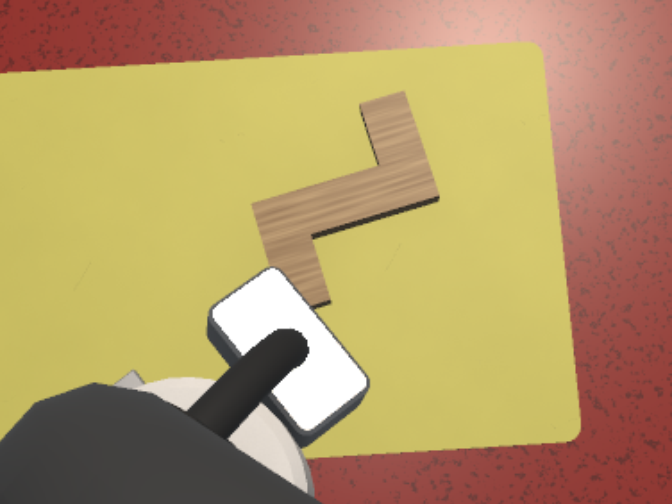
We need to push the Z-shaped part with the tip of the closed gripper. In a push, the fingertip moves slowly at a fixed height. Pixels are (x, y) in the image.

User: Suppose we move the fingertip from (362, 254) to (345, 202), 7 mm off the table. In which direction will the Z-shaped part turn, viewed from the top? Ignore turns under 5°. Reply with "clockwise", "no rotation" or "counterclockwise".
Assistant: no rotation
